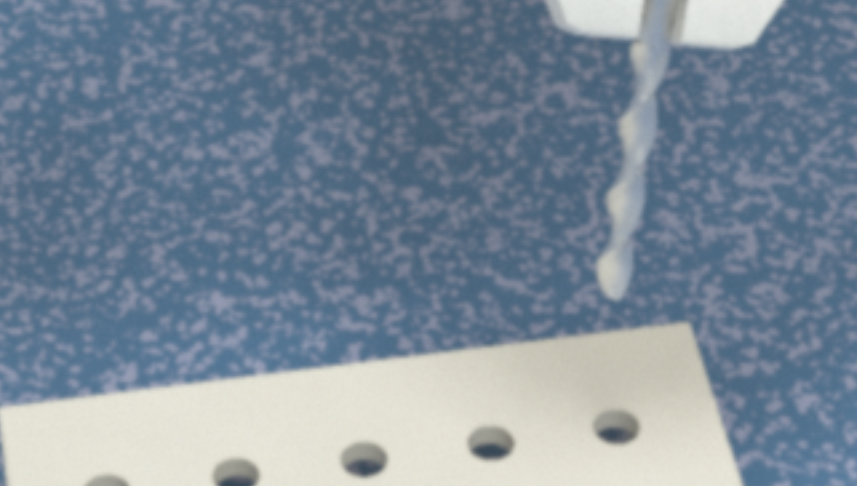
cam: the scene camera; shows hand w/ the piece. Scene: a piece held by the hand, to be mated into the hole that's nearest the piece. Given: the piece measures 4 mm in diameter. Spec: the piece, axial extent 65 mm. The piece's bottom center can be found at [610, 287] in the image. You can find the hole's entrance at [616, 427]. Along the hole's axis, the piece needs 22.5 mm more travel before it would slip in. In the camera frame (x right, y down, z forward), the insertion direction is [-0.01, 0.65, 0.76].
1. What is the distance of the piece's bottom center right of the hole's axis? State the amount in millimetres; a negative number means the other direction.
-2.0
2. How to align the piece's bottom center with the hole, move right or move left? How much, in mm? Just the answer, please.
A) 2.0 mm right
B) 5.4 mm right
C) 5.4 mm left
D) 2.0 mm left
A
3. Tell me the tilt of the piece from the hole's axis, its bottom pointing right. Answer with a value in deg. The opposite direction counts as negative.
-3
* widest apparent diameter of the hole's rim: 48 px
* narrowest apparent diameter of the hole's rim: 35 px
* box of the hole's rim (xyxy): [592, 409, 640, 444]
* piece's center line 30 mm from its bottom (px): [645, 78]
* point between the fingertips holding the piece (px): [654, 40]
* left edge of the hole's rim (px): [592, 425]
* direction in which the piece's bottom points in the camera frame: [-0.07, 0.65, 0.76]
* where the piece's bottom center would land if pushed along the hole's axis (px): [599, 427]
